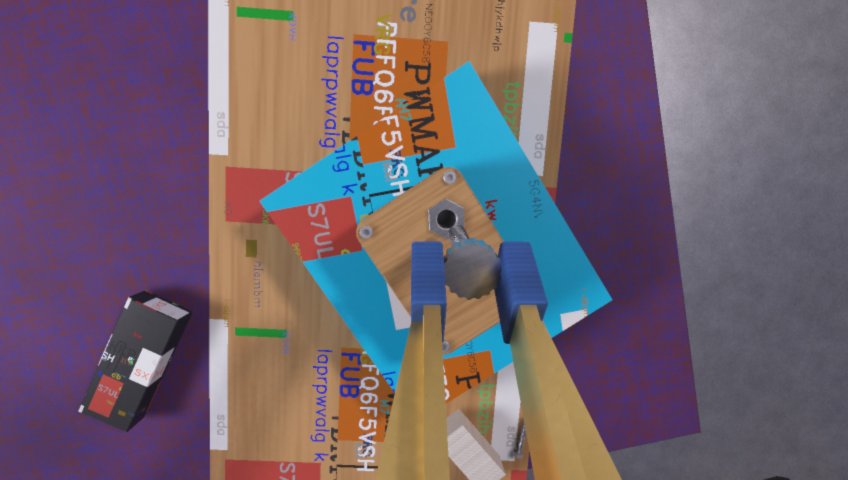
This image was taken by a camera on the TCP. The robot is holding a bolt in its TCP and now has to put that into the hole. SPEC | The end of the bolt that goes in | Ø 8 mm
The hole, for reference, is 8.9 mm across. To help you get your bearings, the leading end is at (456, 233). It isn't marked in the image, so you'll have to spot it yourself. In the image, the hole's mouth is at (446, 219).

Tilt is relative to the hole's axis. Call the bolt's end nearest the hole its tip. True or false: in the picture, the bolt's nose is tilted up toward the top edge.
True

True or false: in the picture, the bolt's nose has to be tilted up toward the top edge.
False

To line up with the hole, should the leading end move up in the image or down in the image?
up

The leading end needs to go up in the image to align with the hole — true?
yes

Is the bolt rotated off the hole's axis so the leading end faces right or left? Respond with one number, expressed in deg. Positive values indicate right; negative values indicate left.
1

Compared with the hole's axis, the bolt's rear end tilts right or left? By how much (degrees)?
1° left

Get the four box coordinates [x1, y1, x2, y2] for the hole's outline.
[437, 209, 456, 228]

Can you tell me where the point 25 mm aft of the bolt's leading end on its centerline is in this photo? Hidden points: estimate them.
(463, 248)

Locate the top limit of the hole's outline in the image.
(446, 209)

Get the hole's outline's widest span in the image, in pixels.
19

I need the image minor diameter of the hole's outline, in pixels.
19

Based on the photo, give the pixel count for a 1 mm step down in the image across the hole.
2.2

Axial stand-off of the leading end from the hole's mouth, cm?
Unclear when looking along the axis: probably 0.00 to 2.00 cm. A side view would settle it.

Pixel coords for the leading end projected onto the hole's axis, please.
(449, 221)

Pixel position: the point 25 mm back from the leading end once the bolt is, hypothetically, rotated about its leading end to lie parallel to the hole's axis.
(464, 240)

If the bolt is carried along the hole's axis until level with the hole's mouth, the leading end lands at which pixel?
(454, 230)

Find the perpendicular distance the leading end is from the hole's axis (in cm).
0.62
